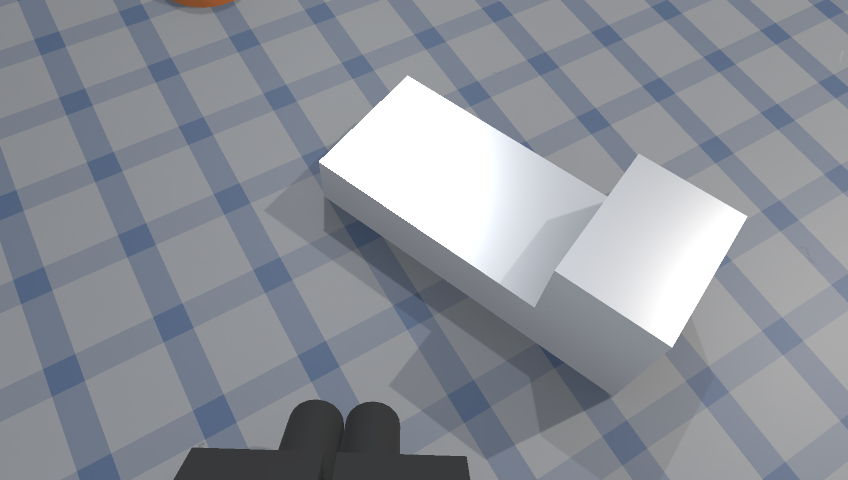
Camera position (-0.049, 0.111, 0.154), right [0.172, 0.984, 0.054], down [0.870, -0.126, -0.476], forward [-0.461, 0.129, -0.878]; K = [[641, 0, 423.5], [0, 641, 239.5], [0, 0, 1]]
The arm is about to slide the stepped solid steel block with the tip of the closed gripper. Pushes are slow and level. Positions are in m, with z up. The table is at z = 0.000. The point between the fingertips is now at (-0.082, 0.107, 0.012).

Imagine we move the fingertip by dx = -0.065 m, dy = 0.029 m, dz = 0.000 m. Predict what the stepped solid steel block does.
It slides, and turns clockwise by about 30° (seen from above).

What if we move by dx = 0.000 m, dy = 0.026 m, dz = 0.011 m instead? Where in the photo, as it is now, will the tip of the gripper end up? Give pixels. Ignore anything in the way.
(470, 390)

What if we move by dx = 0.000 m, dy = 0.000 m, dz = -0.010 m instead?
(347, 433)

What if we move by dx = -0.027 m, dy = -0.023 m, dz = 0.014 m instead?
(218, 297)

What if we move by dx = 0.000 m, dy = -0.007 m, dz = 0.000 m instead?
(312, 428)

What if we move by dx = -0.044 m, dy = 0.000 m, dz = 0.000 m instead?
(324, 244)
